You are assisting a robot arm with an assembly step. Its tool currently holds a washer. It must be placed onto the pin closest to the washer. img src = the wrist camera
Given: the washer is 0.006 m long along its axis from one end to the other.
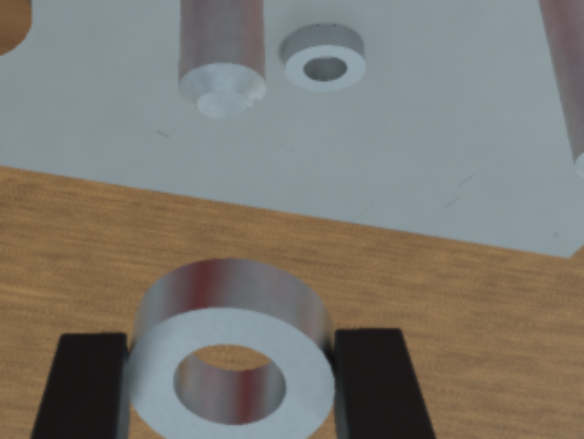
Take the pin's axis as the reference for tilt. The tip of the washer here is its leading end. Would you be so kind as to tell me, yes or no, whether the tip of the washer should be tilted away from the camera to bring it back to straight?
No

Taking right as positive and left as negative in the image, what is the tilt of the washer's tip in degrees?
4.4°

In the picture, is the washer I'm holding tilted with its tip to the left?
No

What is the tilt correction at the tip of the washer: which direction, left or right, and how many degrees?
Left, 4.4°

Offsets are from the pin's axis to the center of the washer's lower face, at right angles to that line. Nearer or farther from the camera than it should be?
nearer

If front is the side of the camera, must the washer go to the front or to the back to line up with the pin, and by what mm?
To the back, 1 mm.

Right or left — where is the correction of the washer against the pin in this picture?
Left
